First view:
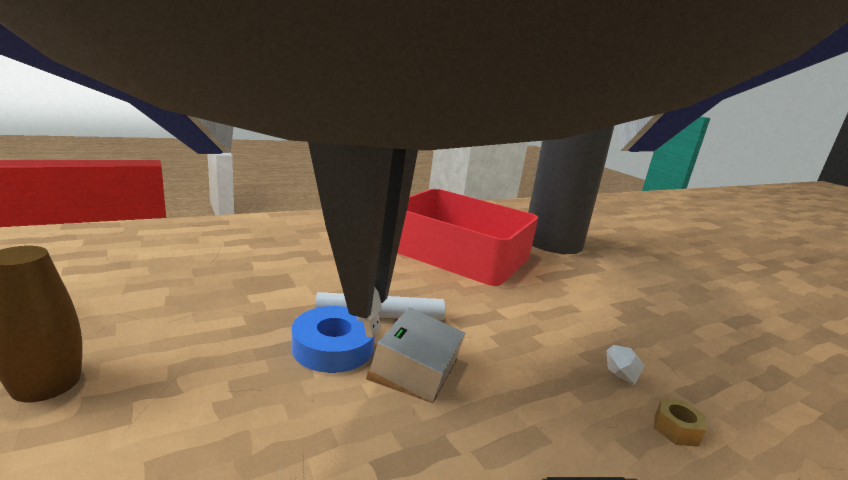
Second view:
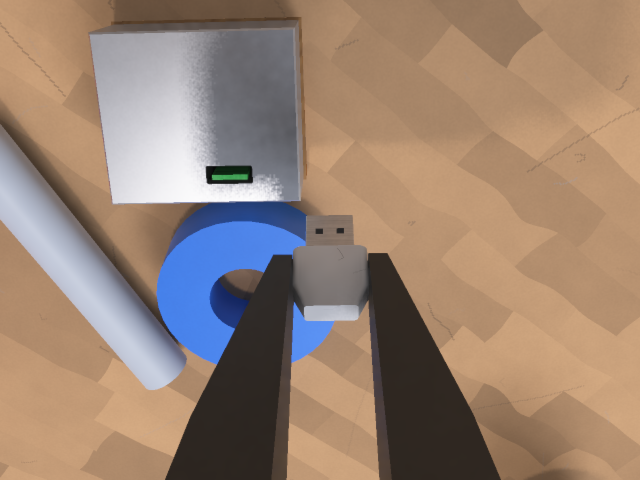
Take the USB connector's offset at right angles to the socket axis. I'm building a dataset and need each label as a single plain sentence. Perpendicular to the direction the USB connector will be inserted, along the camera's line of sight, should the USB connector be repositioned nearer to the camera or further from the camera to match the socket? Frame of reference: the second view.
It should be repositioned nearer to the camera.

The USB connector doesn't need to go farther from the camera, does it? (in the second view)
No, it doesn't.

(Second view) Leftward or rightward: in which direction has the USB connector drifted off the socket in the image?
Rightward

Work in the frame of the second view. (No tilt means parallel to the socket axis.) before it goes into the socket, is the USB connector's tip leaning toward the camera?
yes

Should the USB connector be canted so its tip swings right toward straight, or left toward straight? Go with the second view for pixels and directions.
Right

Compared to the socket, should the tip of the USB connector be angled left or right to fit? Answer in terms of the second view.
Right.
